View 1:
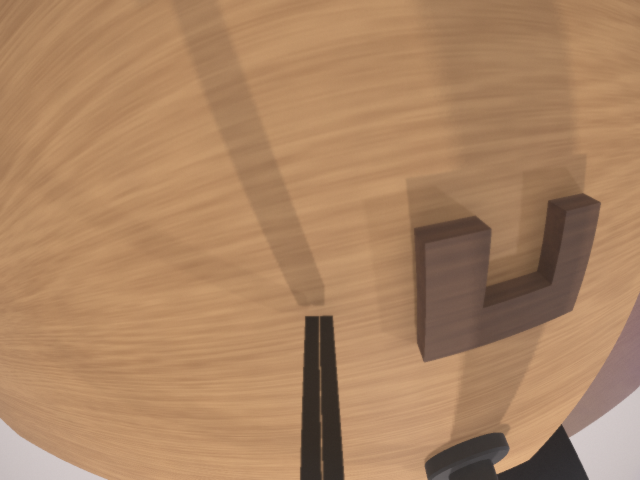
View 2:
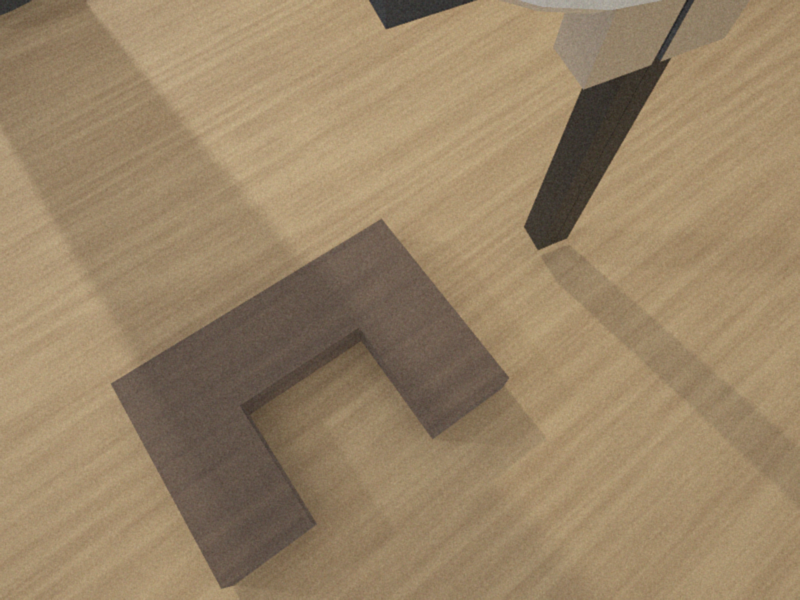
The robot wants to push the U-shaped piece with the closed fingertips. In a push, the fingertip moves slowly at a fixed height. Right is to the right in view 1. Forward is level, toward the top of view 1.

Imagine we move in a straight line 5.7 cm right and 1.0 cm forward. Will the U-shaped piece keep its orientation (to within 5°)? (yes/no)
yes

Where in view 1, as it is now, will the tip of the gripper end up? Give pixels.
(458, 297)

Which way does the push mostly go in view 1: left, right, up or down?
right

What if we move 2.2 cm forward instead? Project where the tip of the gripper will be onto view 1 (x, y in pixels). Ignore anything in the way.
(319, 278)

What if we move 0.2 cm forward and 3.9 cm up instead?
(320, 404)
